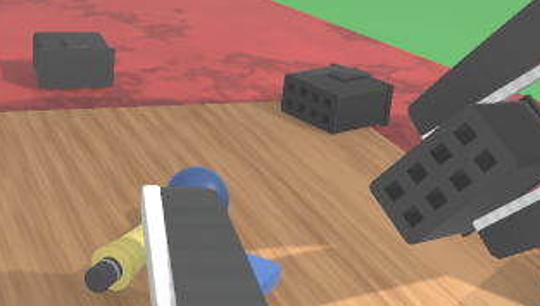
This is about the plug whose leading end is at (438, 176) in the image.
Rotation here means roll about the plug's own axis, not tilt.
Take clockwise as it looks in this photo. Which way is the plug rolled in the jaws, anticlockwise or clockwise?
anticlockwise
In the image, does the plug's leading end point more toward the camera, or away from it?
toward
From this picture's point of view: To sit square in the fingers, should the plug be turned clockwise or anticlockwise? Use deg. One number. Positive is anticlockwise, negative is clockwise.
-9
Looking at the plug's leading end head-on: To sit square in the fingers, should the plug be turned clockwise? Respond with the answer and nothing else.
yes
